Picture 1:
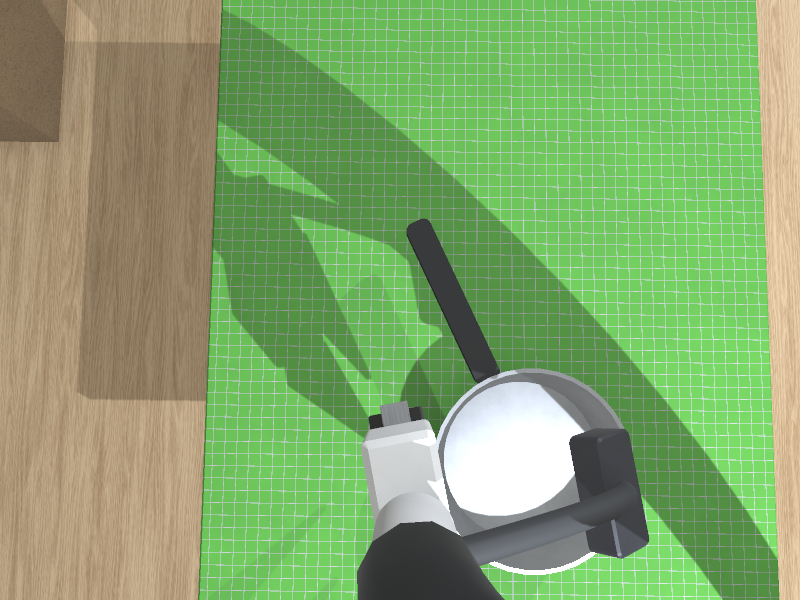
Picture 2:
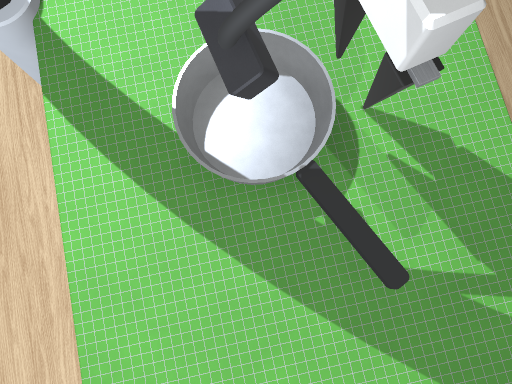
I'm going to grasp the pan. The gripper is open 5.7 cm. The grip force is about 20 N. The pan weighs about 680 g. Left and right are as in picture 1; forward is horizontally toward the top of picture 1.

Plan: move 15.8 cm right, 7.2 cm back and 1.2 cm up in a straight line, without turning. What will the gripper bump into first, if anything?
Nothing
